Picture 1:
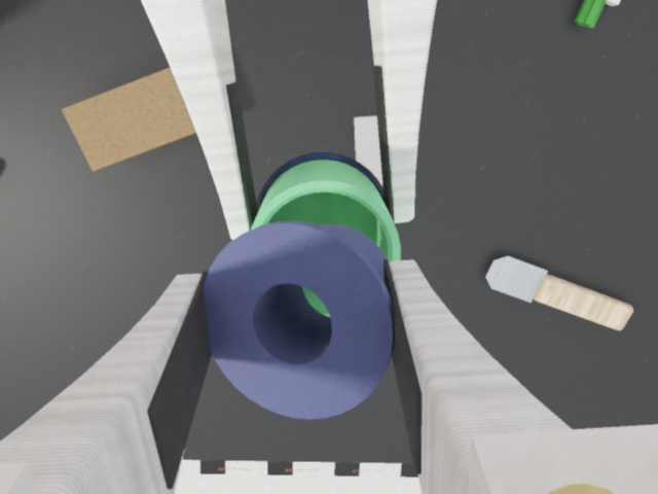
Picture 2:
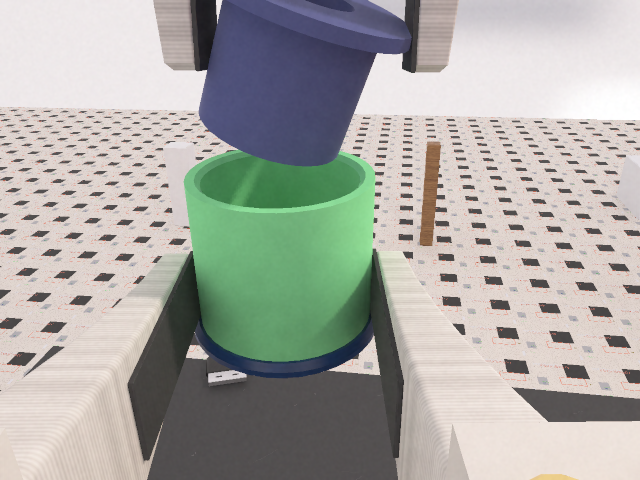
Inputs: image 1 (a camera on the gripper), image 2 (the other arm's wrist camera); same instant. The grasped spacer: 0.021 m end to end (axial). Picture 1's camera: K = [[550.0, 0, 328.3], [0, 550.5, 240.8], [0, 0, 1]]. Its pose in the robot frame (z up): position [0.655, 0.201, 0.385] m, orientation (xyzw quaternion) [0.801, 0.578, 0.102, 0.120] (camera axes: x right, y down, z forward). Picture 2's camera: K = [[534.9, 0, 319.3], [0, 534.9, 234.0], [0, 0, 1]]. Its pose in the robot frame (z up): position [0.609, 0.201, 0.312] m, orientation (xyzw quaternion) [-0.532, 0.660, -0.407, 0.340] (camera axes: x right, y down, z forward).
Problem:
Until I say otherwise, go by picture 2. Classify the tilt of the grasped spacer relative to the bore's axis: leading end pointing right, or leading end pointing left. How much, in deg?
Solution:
18° left

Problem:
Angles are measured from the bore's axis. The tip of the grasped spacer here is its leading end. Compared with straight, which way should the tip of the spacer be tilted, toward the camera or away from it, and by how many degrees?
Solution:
Toward the camera, 8°

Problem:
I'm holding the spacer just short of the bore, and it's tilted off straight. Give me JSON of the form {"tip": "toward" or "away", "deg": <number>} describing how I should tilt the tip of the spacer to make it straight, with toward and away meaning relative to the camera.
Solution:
{"tip": "toward", "deg": 8}

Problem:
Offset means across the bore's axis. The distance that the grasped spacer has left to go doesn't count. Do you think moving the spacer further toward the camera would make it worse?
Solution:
No

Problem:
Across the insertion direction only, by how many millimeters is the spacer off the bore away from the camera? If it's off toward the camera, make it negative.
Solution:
+3.8 mm

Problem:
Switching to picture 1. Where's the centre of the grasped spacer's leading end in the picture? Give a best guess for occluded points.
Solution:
(334, 285)

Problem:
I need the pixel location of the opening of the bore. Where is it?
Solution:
(323, 256)

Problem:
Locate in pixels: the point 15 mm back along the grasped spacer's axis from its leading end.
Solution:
(305, 311)

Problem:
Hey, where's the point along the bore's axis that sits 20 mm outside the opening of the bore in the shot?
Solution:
(324, 296)

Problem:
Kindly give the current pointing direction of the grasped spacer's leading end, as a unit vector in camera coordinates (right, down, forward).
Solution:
[0.32, -0.21, 0.92]

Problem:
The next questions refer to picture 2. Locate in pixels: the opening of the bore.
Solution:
(280, 173)

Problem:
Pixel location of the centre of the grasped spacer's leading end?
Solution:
(271, 128)

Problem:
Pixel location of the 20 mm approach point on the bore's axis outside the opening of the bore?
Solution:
(274, 42)

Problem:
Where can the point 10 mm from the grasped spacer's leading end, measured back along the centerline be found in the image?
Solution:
(288, 69)

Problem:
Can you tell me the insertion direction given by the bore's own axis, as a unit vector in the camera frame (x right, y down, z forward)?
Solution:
[0.01, 0.89, 0.45]

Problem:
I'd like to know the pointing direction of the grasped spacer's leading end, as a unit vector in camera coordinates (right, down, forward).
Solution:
[-0.32, 0.79, 0.52]

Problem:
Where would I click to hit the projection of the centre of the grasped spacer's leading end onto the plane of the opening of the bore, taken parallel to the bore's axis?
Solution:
(272, 166)

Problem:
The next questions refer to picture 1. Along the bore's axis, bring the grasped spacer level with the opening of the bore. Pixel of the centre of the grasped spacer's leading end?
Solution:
(333, 273)

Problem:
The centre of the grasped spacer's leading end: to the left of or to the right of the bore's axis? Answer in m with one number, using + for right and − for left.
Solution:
0.0017

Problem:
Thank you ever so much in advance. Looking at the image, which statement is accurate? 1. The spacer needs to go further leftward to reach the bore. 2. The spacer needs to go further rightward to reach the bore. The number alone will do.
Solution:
1
